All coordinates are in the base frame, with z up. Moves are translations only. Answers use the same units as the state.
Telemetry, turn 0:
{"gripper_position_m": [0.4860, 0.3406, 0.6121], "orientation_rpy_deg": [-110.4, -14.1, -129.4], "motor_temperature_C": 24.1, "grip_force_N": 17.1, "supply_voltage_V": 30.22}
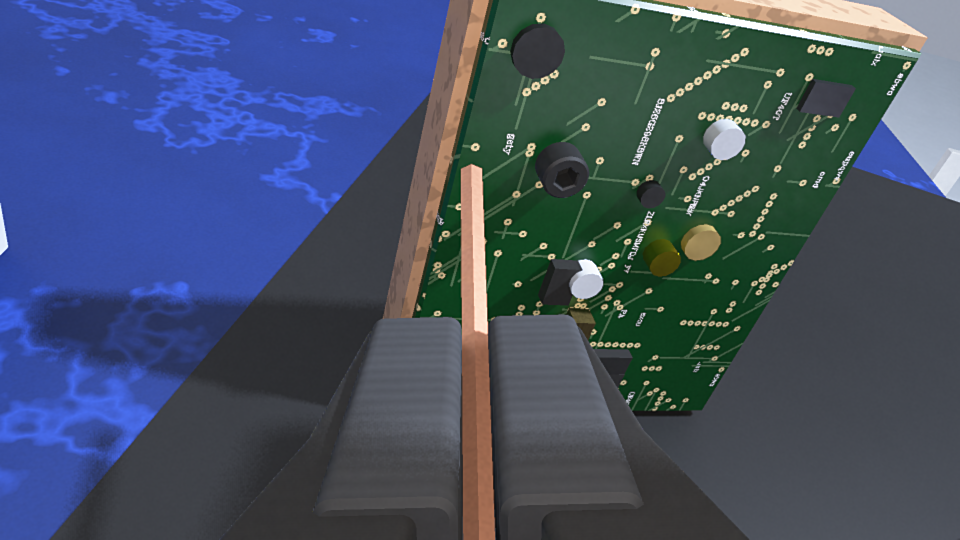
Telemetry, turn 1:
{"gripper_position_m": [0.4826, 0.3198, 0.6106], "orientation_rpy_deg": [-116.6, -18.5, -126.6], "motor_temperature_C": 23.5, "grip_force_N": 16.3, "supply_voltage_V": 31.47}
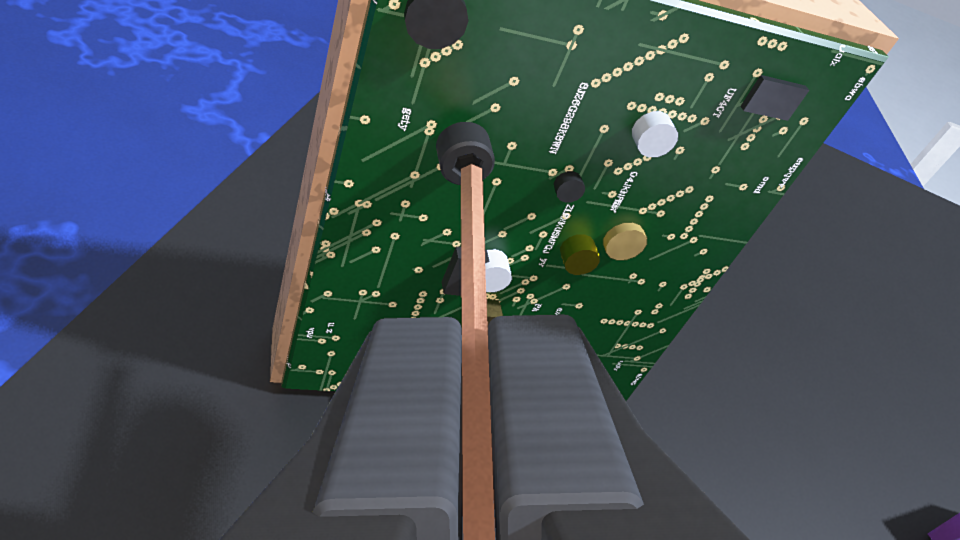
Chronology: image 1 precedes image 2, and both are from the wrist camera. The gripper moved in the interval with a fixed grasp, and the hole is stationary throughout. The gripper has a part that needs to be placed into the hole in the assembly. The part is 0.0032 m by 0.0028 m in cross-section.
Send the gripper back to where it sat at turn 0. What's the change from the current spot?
[0.0034, 0.0208, 0.0015]
